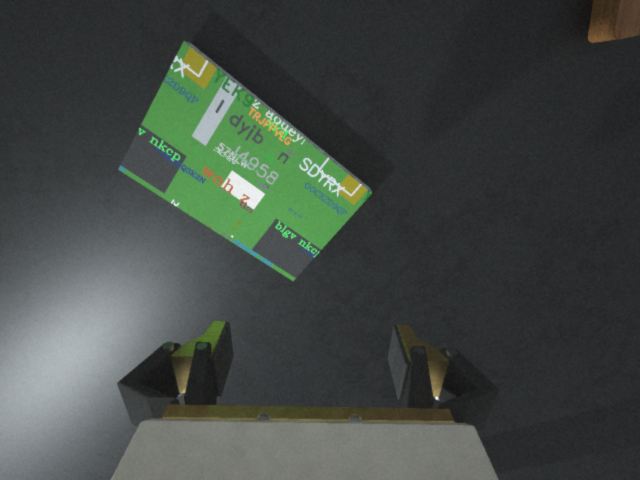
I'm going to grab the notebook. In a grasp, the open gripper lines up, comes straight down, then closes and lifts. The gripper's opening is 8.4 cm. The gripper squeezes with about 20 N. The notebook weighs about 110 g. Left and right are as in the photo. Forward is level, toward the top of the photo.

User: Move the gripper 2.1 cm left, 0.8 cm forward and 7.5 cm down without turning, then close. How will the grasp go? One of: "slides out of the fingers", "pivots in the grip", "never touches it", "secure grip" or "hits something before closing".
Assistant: slides out of the fingers
